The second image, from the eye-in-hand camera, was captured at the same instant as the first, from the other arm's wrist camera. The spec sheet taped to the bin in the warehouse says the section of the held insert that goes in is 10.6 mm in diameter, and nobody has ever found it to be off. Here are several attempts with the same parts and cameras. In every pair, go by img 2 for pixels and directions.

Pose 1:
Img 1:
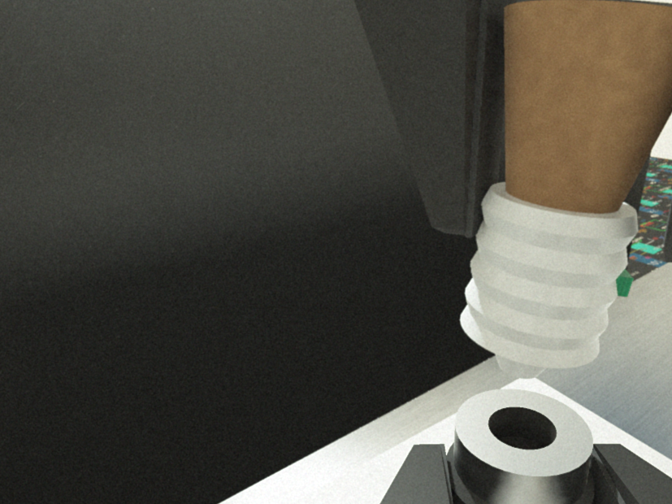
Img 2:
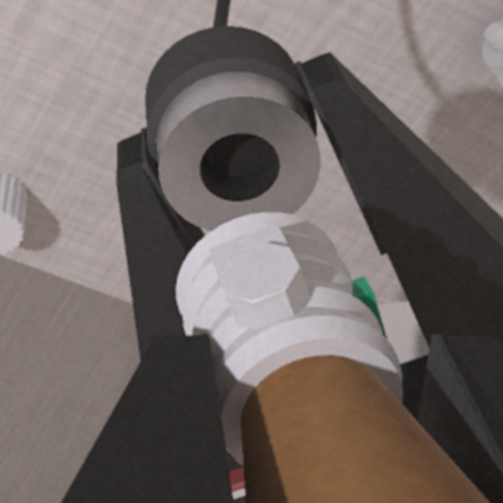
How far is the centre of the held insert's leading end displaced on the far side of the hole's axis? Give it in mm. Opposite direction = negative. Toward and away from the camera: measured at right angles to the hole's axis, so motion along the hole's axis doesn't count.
+3.5

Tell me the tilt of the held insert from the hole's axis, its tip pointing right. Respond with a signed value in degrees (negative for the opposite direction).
-7

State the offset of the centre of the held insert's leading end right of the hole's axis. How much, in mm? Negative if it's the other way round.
-1.8

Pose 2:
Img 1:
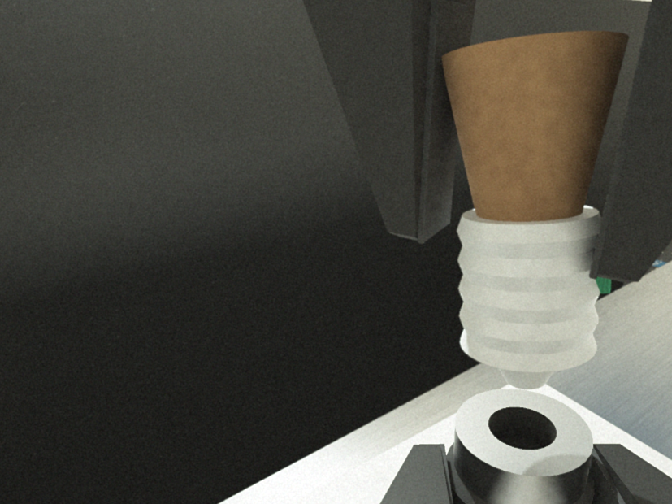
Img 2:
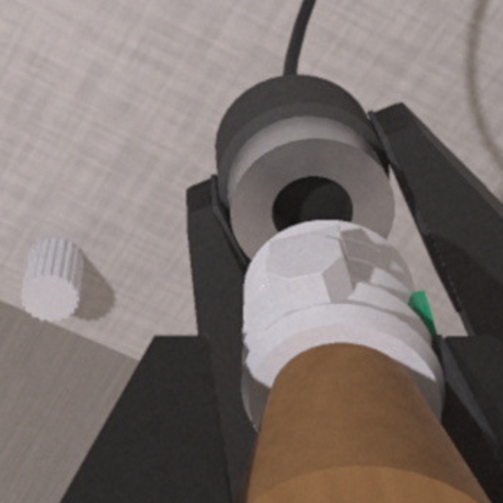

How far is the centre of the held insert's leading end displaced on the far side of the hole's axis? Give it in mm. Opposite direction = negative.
+2.0

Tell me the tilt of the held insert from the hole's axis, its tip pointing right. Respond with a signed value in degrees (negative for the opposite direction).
+4

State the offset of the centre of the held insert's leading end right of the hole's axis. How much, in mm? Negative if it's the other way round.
-0.5
